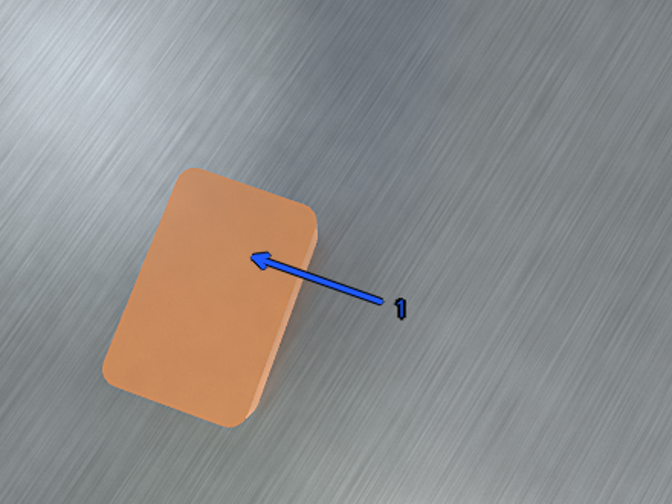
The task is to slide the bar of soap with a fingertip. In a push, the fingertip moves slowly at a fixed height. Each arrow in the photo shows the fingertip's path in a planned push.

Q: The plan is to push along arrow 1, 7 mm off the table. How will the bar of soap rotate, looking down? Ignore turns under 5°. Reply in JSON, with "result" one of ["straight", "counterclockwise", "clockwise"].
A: {"result": "counterclockwise"}
